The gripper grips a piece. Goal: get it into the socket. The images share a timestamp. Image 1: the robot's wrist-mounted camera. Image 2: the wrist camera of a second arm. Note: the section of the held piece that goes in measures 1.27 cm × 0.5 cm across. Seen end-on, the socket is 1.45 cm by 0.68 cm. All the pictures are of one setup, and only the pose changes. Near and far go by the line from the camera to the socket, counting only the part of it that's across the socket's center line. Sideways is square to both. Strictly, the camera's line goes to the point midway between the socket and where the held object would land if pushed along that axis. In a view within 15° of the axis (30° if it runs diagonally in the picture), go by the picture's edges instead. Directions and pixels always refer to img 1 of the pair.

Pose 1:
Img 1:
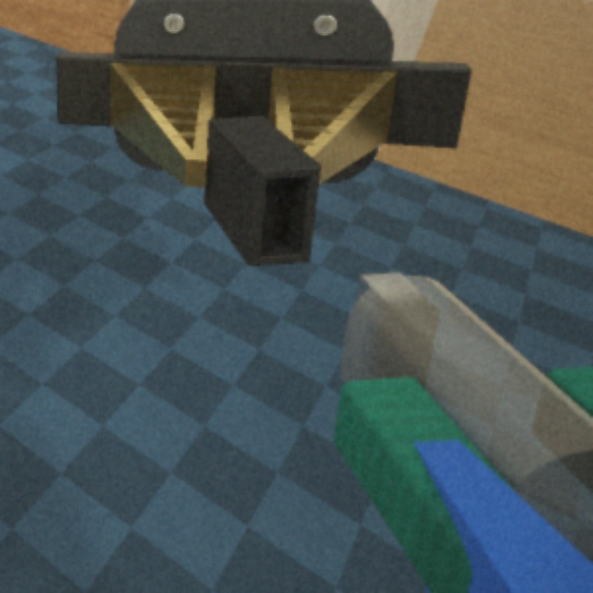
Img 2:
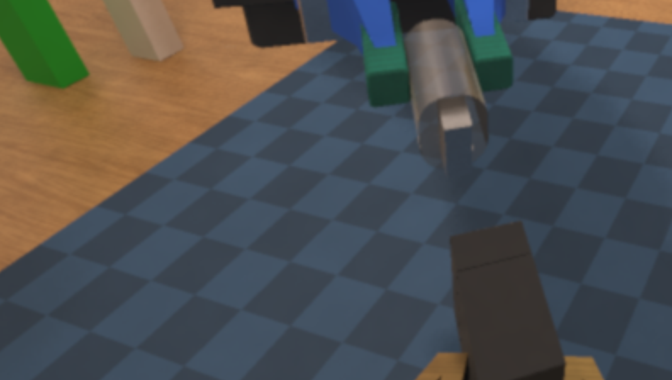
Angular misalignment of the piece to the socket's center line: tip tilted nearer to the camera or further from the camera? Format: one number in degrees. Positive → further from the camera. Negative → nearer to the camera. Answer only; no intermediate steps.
0.0
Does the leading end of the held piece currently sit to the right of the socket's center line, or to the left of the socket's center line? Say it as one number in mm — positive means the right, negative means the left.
0.0
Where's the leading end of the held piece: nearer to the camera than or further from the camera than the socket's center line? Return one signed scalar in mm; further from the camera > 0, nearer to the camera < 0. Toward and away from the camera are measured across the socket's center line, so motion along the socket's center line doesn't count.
0.0
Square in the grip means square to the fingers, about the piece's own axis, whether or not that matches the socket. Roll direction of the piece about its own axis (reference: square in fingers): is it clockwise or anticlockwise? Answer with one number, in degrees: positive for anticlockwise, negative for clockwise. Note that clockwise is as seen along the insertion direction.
0.0
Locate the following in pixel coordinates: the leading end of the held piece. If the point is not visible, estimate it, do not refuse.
[371, 313]
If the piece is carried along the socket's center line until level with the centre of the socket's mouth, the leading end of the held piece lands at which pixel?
[284, 218]
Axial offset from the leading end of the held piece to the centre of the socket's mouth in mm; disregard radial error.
26.2 mm

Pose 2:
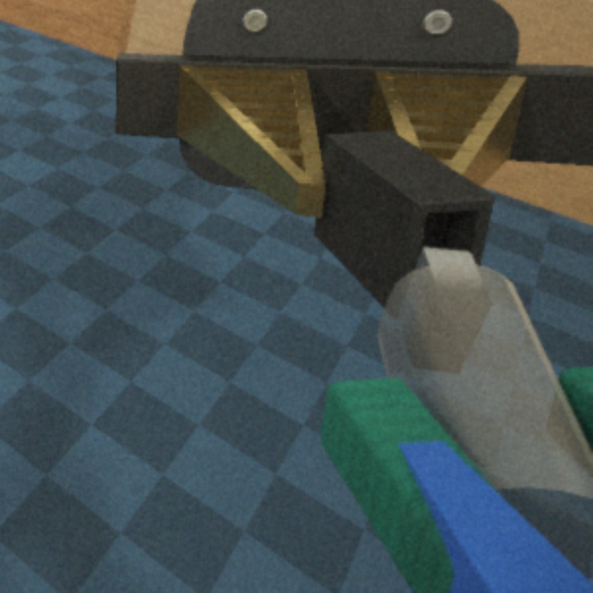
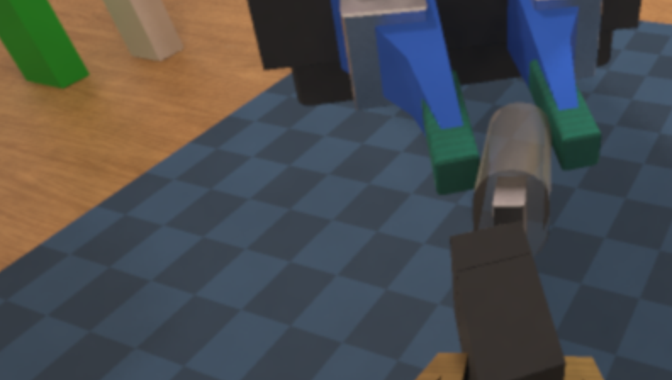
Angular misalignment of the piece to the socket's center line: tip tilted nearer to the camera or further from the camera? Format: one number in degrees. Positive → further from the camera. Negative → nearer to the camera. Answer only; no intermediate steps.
2.3
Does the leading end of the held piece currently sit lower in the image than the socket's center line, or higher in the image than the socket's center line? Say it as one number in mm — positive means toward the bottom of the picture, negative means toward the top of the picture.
3.2
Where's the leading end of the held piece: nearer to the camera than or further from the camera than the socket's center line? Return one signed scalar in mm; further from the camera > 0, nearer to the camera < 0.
-3.2
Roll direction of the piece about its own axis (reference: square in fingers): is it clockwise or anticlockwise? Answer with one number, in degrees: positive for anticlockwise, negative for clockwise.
2.1
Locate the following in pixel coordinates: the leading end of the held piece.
[431, 283]
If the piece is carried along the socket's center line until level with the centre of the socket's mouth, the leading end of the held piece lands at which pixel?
[410, 264]
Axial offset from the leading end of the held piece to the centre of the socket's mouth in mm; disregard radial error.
4.5 mm

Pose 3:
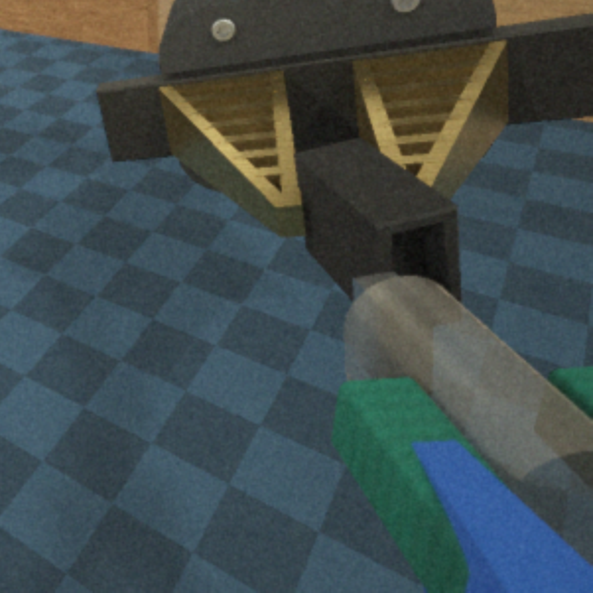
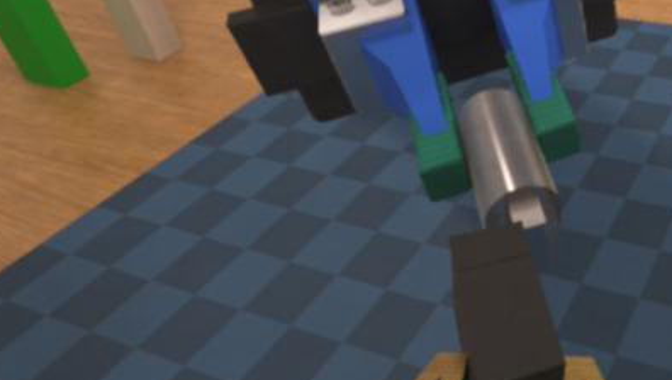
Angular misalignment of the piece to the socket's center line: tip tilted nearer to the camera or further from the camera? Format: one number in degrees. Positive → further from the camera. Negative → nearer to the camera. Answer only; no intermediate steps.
0.0
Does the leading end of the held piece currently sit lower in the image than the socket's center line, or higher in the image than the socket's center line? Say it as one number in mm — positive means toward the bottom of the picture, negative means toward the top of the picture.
7.8
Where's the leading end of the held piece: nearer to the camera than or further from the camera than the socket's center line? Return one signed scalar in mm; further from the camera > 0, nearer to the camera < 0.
-2.2
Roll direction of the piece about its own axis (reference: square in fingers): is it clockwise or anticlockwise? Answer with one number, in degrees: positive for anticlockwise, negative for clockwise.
8.3
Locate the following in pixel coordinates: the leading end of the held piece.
[372, 313]
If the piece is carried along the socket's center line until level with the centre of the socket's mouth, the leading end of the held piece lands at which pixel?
[362, 302]
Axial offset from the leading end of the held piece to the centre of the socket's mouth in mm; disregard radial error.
2.4 mm

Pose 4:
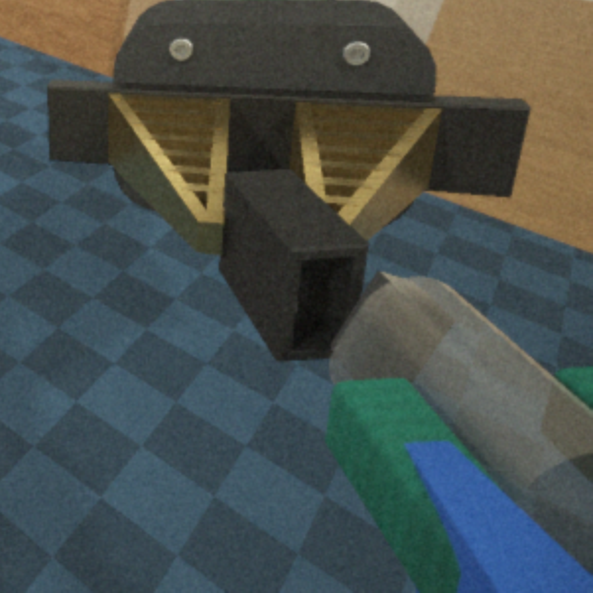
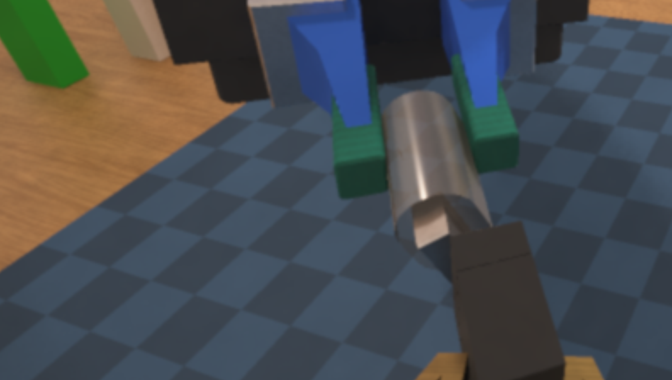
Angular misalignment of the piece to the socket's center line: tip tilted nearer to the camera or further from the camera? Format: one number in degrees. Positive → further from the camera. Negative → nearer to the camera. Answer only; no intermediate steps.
0.0
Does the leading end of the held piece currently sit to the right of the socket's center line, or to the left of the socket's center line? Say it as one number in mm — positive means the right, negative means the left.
3.9
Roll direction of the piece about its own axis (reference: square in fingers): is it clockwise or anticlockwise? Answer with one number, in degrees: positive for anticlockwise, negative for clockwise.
-22.9
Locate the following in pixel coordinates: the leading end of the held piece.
[369, 313]
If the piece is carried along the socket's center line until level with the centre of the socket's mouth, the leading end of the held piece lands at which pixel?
[359, 303]
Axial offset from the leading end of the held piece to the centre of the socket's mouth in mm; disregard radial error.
2.3 mm
